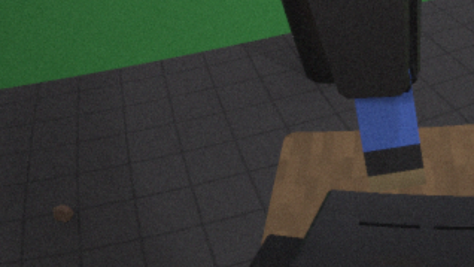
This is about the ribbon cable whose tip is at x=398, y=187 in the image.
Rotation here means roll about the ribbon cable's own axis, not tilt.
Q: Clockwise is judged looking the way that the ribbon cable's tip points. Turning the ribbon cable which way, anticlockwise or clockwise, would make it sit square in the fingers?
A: clockwise
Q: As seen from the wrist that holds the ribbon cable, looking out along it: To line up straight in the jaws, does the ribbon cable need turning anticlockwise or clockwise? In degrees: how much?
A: clockwise, 19°
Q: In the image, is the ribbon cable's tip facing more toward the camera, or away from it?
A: away
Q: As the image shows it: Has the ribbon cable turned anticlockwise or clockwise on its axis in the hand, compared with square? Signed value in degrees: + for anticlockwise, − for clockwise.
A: 19
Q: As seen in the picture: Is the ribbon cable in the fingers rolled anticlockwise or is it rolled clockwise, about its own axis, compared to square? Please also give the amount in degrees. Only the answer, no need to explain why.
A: anticlockwise, 19°
